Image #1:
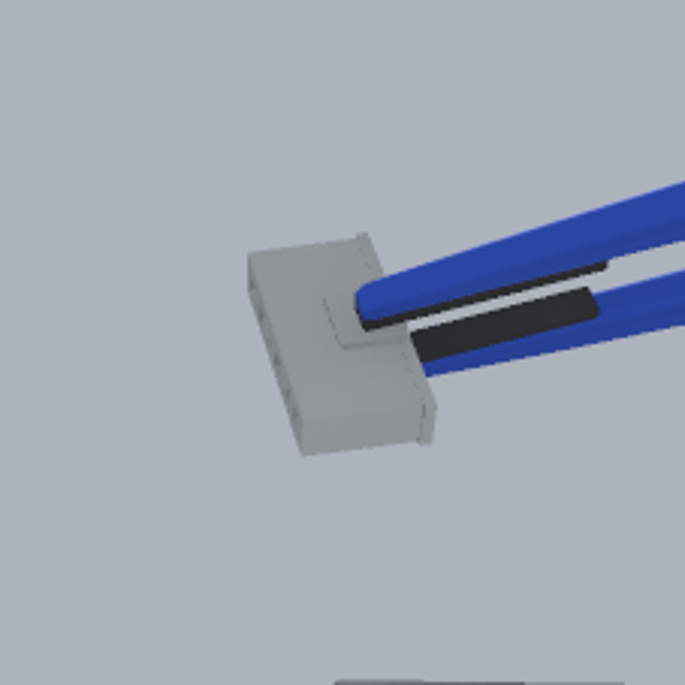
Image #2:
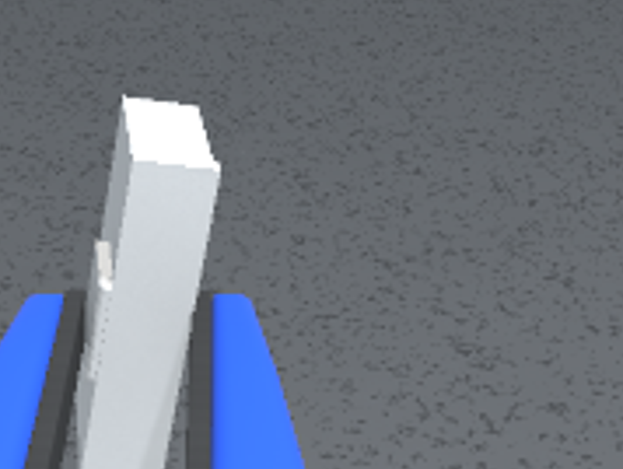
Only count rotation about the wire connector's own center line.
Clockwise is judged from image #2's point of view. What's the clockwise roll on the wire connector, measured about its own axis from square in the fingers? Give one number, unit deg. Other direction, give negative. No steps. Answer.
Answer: 10.2
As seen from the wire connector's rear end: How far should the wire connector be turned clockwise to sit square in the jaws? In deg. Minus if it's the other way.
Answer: -10.2
